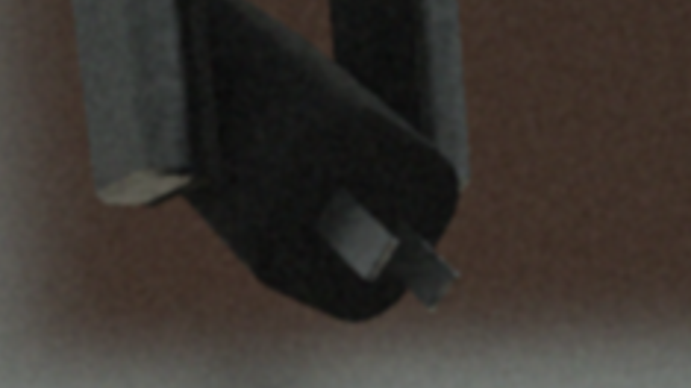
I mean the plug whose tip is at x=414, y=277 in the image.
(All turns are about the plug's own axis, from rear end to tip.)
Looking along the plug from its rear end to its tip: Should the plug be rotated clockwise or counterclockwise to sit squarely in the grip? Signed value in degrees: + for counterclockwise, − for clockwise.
-23
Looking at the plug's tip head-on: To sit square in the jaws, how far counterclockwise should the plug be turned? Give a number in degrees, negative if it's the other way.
23
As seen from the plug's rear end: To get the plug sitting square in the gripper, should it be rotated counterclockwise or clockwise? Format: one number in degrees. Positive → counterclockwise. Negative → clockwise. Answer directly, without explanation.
-23
